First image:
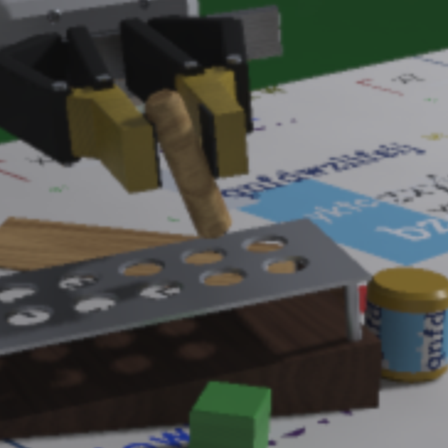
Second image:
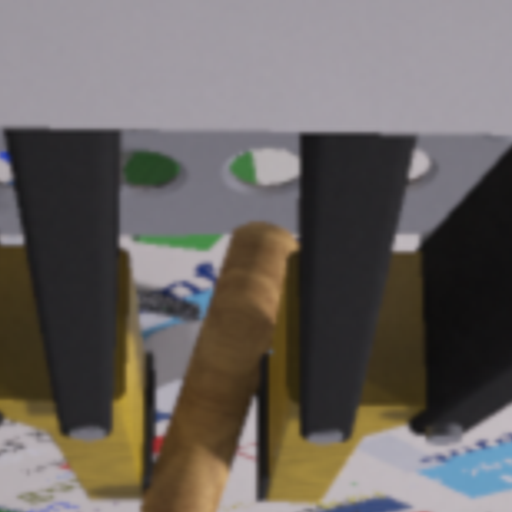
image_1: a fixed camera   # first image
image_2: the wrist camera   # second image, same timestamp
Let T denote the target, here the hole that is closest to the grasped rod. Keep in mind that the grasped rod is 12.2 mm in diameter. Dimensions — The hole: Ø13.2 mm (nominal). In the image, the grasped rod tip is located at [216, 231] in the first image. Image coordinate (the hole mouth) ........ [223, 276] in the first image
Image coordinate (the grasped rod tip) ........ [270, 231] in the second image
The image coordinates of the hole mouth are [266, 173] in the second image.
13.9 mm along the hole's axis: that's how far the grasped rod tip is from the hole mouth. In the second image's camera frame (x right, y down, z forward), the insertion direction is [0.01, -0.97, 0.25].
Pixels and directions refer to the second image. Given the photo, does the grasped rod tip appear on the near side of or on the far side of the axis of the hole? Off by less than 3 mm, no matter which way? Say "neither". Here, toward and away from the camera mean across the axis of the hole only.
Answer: near side

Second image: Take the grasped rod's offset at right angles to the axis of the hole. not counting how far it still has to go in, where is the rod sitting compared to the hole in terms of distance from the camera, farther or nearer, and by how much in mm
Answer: nearer, 5.3 mm
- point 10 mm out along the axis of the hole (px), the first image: [220, 248]
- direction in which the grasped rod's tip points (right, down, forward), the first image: [0.32, 0.77, 0.56]
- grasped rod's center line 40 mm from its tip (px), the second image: [196, 456]
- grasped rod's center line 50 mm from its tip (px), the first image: [163, 106]

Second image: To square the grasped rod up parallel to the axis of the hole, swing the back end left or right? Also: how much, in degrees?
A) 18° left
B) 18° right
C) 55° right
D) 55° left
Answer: B

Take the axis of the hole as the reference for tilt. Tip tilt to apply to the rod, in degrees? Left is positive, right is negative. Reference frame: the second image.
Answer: +18°
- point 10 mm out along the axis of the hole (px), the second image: [266, 225]

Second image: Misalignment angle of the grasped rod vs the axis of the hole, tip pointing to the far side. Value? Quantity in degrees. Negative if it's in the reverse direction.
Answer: -8
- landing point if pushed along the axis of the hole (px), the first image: [220, 270]
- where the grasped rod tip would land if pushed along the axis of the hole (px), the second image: [270, 157]

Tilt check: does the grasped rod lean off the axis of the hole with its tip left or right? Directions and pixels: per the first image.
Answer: right
